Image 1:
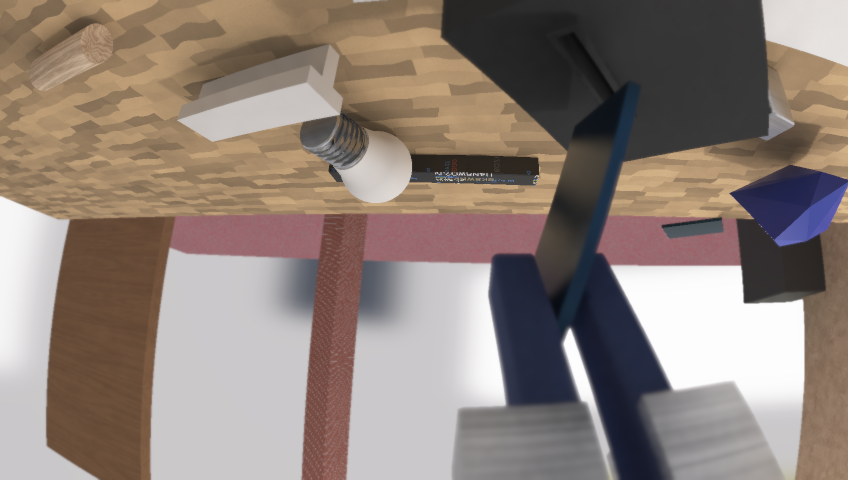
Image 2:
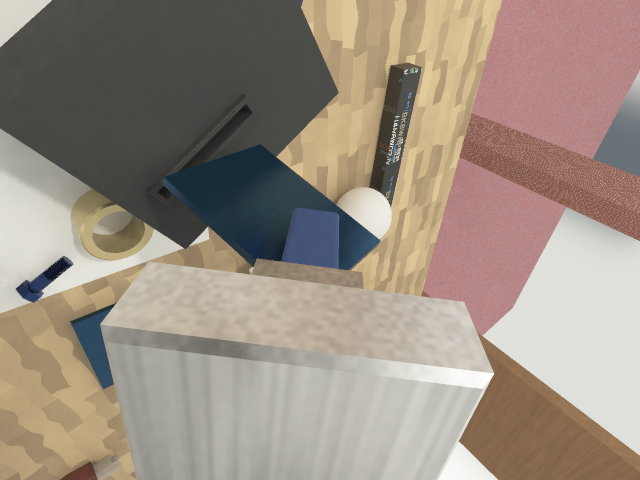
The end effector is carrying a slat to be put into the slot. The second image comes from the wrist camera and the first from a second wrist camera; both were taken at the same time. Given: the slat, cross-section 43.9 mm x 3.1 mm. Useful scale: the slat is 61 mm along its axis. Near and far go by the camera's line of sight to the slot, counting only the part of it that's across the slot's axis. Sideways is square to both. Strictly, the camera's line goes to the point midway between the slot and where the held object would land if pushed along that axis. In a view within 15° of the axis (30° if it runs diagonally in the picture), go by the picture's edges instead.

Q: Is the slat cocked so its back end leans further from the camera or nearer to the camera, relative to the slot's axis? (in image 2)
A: further
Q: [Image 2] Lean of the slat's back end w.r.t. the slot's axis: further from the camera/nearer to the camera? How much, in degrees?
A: further, 22 deg
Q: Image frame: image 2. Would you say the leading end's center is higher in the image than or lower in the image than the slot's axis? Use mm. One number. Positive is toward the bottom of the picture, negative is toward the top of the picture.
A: 0.5
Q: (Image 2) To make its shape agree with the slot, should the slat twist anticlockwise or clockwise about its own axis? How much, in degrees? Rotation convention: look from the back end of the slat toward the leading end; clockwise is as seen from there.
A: anticlockwise, 41 deg
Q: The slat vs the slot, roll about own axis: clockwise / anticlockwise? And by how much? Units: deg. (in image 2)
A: clockwise, 41 deg
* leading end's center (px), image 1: [602, 108]
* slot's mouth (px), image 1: [599, 82]
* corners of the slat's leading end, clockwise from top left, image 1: [574, 125], [629, 79], [641, 85], [583, 129]
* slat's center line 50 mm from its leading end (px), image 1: [547, 289]
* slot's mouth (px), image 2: [206, 151]
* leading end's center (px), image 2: [216, 161]
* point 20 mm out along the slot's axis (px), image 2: [233, 174]
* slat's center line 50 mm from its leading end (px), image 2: [321, 251]
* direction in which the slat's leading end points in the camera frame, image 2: [-0.74, -0.62, 0.24]
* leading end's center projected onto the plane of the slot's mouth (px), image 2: [205, 152]
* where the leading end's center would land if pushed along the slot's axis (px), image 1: [599, 81]
